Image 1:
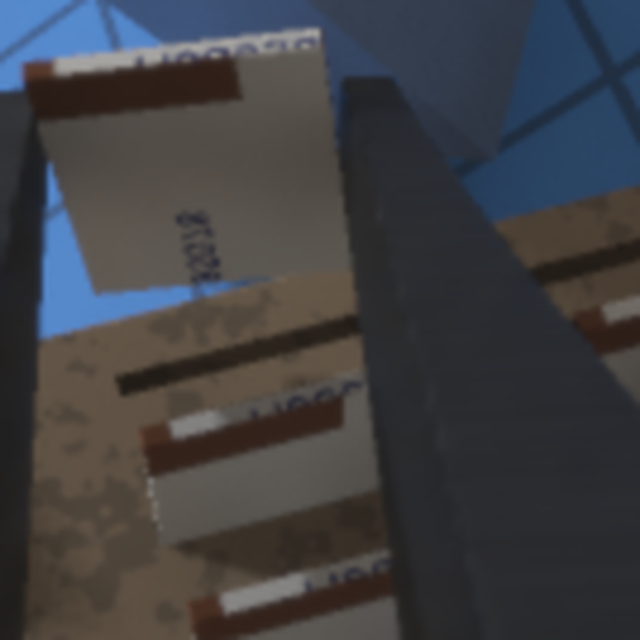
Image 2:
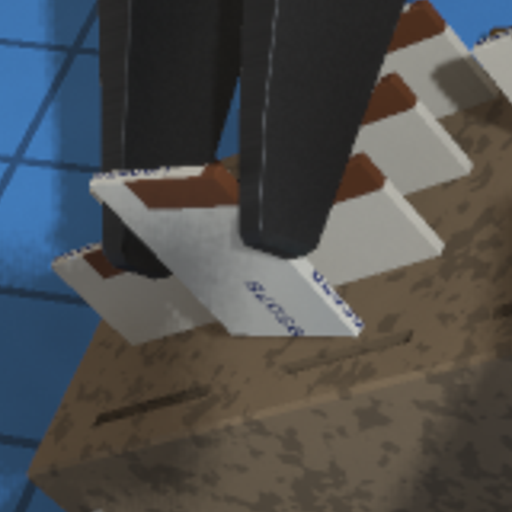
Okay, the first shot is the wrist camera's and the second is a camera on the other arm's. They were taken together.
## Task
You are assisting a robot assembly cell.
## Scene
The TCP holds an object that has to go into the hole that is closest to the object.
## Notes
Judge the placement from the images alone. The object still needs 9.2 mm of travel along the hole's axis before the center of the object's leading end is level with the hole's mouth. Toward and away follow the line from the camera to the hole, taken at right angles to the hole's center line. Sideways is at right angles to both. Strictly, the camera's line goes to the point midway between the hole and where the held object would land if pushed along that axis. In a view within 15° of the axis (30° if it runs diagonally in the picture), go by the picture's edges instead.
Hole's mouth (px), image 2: [343, 353]
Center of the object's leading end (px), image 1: [223, 274]
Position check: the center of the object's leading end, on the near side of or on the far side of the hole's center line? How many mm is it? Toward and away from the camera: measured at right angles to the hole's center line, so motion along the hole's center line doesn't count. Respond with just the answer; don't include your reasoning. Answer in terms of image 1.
Far side, 3.4 mm
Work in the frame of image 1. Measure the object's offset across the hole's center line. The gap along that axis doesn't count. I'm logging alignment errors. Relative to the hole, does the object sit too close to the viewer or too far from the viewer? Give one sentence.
It sits too far from the viewer.
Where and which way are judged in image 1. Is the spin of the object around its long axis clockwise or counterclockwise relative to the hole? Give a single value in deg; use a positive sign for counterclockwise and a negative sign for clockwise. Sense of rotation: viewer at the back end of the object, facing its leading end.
-12.8
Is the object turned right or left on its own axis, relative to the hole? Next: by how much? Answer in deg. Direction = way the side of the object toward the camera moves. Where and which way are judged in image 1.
Left, 12.8 degrees
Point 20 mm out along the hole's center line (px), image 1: [229, 240]
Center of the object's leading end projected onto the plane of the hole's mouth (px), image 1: [228, 324]
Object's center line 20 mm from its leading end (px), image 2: [209, 235]
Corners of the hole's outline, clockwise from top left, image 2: [281, 364], [414, 328], [409, 342], [276, 377]
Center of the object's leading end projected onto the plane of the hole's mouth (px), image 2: [338, 372]
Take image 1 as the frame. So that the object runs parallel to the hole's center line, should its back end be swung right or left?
Right
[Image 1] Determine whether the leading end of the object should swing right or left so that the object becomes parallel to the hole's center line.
Left
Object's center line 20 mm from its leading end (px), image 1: [192, 144]
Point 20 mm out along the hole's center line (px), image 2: [254, 259]
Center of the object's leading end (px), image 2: [297, 330]
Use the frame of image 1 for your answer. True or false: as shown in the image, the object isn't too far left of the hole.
False
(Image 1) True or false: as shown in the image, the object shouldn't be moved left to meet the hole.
True
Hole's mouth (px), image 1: [240, 354]
